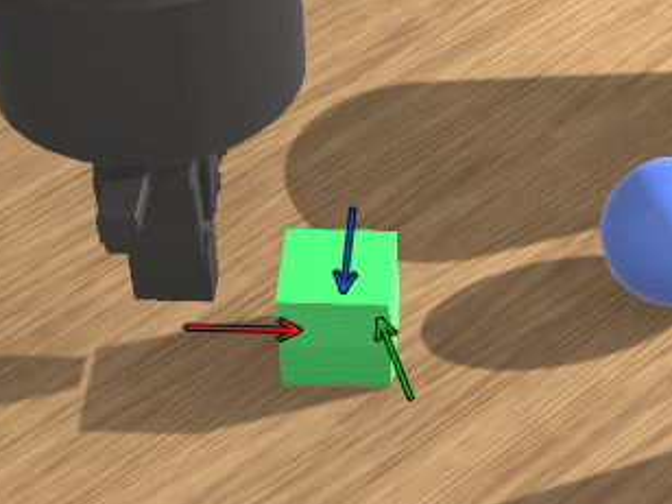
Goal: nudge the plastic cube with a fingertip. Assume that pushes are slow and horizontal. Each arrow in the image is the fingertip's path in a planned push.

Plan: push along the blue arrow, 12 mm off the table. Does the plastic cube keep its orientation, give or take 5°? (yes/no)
yes
